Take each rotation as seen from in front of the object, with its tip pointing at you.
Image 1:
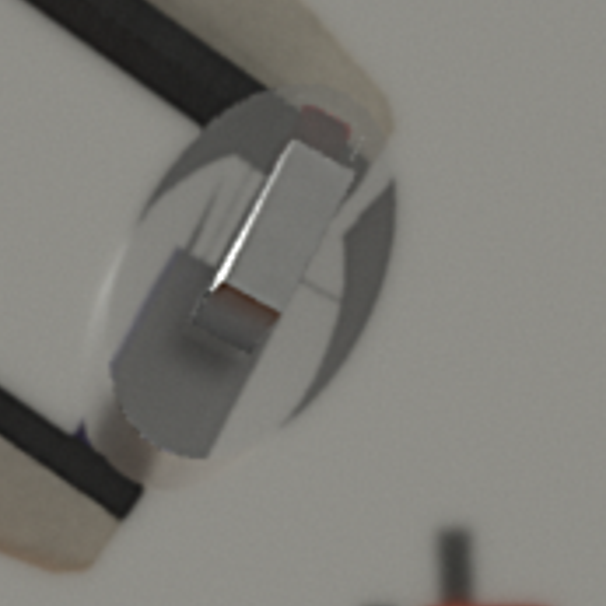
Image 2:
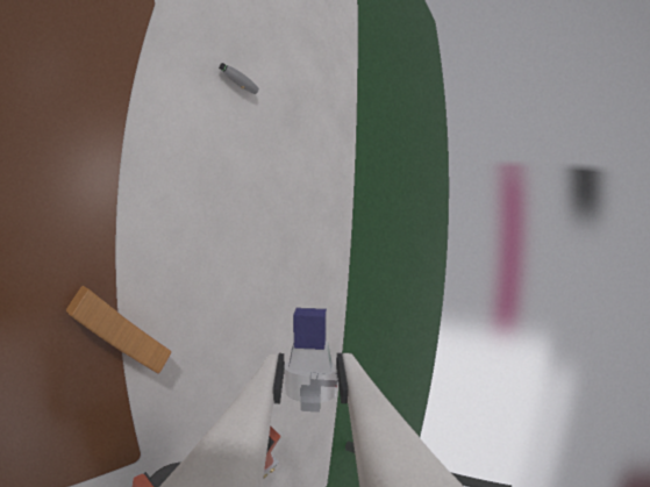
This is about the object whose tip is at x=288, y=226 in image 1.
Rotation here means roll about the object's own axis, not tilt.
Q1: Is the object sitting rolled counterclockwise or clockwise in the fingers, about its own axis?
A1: Counterclockwise
